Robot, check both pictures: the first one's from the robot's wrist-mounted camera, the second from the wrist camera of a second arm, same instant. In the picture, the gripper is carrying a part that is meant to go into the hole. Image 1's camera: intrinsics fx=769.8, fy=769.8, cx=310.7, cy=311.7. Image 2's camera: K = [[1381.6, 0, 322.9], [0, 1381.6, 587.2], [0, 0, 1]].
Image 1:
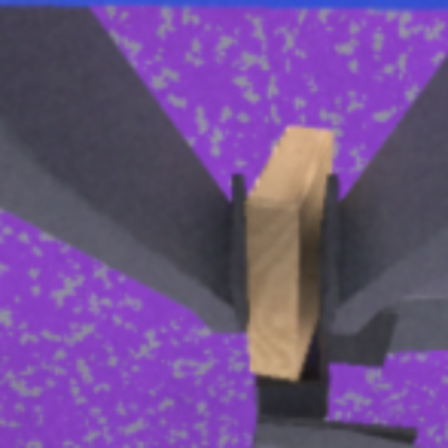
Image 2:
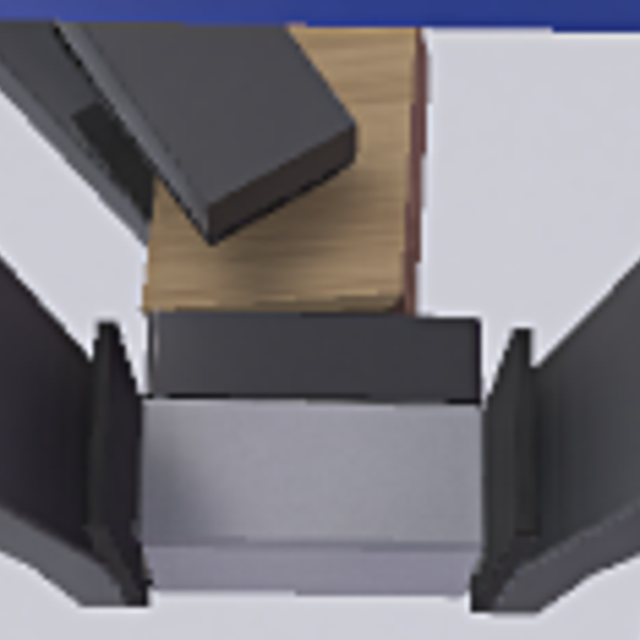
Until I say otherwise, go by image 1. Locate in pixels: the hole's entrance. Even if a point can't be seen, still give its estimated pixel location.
(292, 327)
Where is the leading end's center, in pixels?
(290, 332)
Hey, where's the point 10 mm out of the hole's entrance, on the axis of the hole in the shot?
(292, 288)
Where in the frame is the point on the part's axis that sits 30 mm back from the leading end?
(291, 197)
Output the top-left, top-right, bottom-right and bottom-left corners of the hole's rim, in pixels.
(267, 280), (316, 281), (320, 380), (264, 380)
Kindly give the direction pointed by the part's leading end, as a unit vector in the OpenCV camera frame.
[-0.02, 0.78, 0.63]
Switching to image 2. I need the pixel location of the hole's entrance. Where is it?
(314, 349)
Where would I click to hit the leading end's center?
(278, 332)
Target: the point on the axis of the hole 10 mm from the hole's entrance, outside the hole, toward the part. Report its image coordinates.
(316, 263)
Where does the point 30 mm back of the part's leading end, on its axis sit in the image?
(299, 90)
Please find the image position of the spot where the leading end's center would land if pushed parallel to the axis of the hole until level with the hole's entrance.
(277, 350)
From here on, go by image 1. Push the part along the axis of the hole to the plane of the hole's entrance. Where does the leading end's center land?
(290, 340)
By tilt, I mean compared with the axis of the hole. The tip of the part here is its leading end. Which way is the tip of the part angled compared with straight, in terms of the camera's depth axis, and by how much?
Toward the camera, 3°
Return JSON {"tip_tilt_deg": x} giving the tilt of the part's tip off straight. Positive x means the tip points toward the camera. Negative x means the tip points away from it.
{"tip_tilt_deg": 3}
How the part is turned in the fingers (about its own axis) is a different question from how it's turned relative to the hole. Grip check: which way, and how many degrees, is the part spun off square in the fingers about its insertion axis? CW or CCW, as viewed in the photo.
CW 14°
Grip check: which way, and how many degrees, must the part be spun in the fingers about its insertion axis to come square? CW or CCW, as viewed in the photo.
CCW 14°
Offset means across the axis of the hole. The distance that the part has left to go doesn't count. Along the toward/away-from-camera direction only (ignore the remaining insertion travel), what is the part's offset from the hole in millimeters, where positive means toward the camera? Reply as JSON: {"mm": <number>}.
{"mm": 3.7}
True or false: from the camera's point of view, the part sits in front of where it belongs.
True
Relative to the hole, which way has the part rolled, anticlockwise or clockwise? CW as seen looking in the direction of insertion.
clockwise
